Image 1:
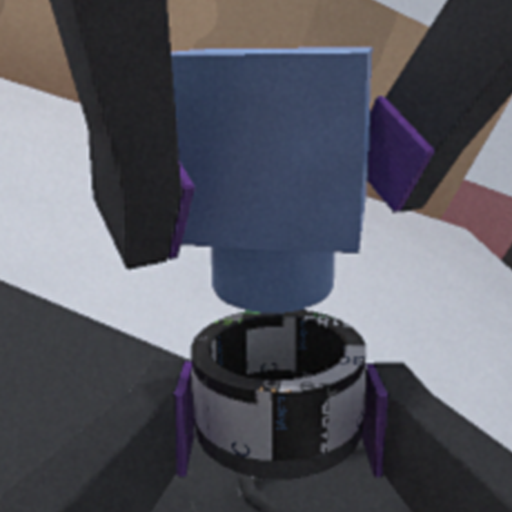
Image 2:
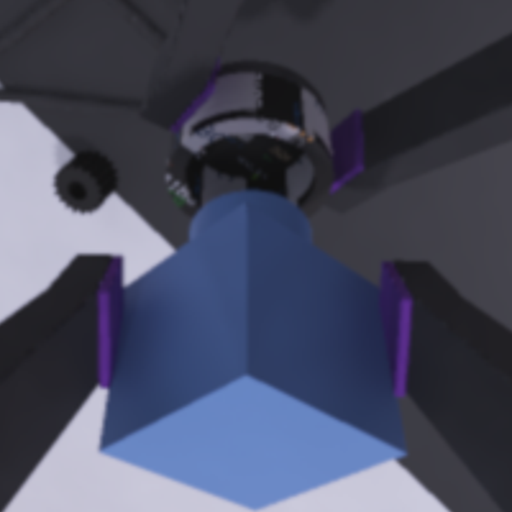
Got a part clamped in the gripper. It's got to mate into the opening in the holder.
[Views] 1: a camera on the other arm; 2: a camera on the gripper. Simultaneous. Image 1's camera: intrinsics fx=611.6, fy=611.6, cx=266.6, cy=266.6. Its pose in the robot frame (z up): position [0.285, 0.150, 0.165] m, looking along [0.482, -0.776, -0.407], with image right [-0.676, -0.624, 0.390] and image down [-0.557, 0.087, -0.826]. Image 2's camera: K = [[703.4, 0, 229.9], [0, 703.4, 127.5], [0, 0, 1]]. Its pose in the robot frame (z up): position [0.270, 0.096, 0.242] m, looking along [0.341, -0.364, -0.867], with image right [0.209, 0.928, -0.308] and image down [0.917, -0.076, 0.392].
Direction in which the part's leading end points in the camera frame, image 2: [0.02, -0.67, 0.74]
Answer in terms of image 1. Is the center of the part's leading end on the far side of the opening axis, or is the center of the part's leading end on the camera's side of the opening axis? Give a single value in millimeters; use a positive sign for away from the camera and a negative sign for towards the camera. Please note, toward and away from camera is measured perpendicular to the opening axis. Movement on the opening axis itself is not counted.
1.5
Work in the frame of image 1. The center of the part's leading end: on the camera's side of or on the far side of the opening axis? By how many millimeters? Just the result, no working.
Far side, 1.5 mm
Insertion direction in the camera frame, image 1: [0.01, 0.93, 0.36]
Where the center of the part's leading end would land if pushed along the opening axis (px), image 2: (249, 186)
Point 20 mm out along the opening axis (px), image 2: (250, 243)
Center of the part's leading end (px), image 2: (250, 229)
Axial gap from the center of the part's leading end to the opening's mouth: 14.2 mm
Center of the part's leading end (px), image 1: (273, 288)
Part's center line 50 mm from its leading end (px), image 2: (251, 434)
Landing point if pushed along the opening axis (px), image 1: (273, 341)
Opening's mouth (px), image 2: (249, 181)
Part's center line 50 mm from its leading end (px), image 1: (270, 68)
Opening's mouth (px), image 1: (278, 344)
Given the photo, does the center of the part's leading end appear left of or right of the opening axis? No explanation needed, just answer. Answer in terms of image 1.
Left
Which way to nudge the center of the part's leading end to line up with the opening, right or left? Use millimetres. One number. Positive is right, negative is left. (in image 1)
1.1
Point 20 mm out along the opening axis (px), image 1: (277, 267)
